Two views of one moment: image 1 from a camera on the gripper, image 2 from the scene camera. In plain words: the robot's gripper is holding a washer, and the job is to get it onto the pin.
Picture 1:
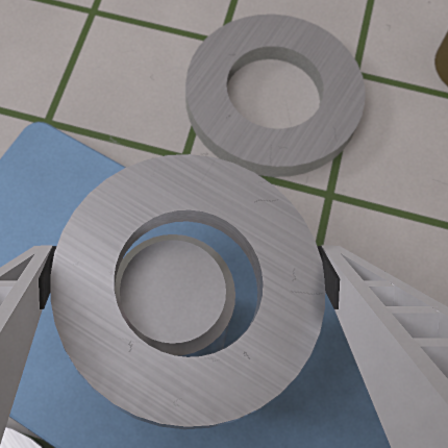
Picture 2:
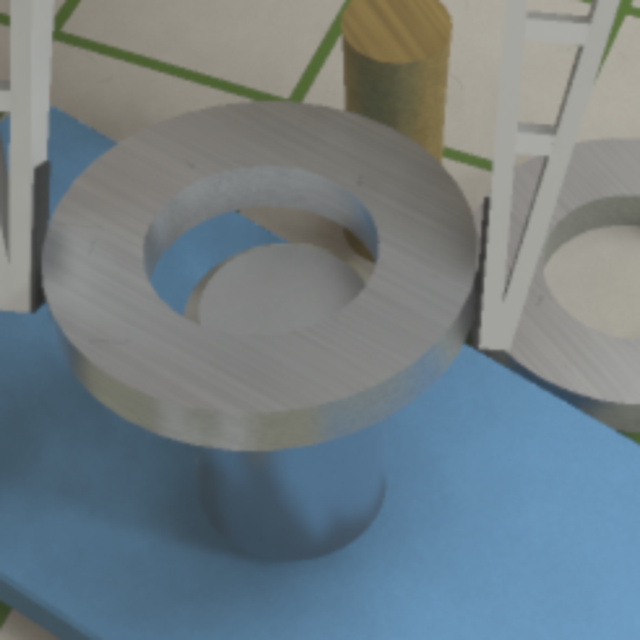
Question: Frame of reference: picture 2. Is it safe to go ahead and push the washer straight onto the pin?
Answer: Not yet. Swing the washer's top 4 degrees toward the viewer, pivoting on its lower end. Shift the washer 2.4 mm to the right and 1.2 mm toward the viewer. Then guide it straight on.
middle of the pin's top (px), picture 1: (172, 289)
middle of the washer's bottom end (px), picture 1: (186, 289)
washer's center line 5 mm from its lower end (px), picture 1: (188, 283)
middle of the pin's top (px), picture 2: (286, 310)
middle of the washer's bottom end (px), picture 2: (265, 287)
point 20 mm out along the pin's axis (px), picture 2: (282, 201)
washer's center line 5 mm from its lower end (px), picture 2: (262, 259)
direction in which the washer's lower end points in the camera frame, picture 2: [-0.03, 0.64, 0.77]
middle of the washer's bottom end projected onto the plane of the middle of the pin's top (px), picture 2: (265, 303)
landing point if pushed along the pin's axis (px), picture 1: (186, 294)
